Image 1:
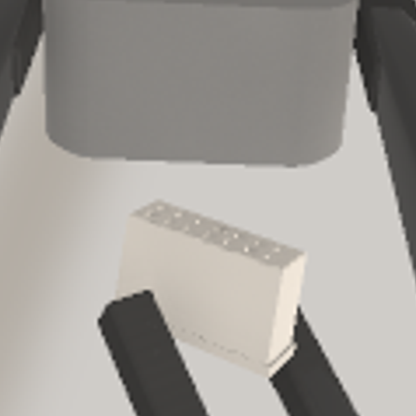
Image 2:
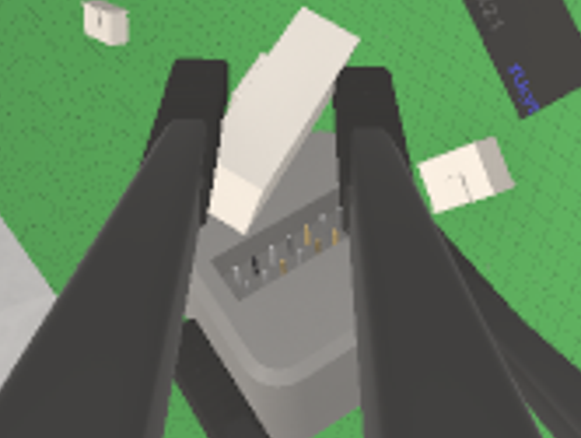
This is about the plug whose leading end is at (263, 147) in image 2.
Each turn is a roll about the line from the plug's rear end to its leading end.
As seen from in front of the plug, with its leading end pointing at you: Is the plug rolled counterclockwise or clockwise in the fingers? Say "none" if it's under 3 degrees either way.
Counterclockwise
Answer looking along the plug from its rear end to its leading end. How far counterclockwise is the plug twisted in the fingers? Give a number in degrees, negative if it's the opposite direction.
-27
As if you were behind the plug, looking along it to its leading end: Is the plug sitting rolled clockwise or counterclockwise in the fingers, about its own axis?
Clockwise
